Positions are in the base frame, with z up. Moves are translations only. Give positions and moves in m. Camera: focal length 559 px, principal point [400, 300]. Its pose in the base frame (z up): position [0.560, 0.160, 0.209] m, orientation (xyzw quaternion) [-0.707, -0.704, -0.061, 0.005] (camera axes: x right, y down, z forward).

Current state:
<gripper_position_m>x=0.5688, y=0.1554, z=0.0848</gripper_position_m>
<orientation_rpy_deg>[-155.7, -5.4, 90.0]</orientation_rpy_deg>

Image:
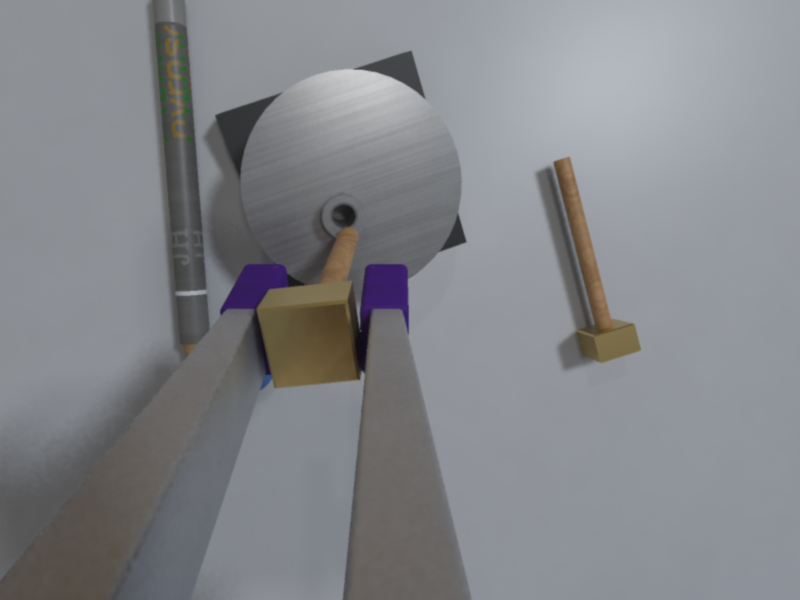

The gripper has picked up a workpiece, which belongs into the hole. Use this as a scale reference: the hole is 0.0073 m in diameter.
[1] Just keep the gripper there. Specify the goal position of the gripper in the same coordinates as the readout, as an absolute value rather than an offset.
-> x=0.5688, y=0.1554, z=0.0848
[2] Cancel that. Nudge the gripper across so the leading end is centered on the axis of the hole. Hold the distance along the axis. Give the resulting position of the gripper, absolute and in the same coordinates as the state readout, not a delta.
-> x=0.5631, y=0.1543, z=0.0859
